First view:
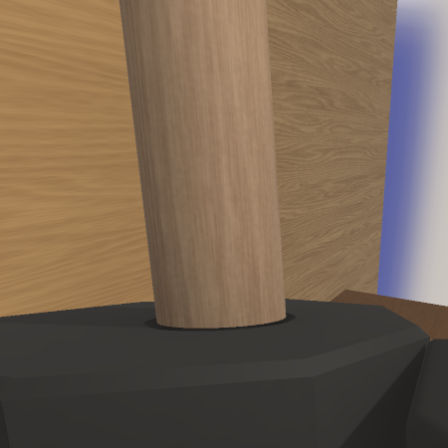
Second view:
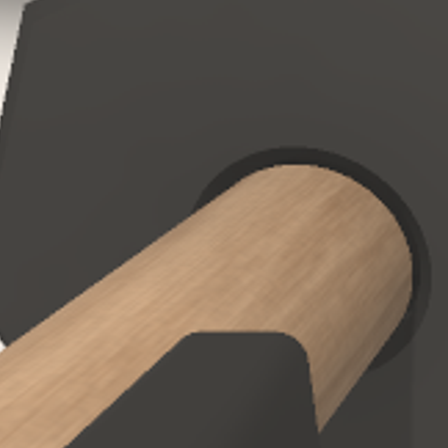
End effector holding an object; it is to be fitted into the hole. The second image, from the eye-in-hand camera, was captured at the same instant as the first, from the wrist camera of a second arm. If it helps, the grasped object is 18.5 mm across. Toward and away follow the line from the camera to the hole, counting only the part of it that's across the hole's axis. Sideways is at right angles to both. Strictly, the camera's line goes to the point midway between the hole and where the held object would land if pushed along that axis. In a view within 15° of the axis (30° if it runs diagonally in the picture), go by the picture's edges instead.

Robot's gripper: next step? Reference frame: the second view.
It's lined up and straight, so push it straight in.
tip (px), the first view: x=224, y=318
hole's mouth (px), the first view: x=223, y=319
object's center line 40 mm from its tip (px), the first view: x=199, y=40
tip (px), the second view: x=308, y=266
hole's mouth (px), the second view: x=308, y=267
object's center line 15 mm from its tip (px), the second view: x=252, y=321
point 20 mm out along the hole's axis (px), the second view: x=231, y=343
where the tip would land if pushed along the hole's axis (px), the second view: x=309, y=265
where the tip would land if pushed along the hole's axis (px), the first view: x=224, y=319
